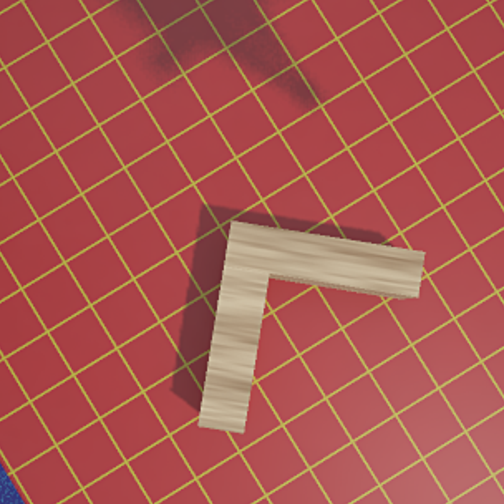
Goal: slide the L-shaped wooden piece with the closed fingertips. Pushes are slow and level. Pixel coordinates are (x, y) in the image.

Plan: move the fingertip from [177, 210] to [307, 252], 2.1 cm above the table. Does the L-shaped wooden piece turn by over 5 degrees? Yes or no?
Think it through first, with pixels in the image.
In the image, it goes mostly right.
The center of mass is at [281, 300].
The push's line passes above the center of mass.
Pushing right, above the center of mass, turns it clockwise.
Answer: Yes
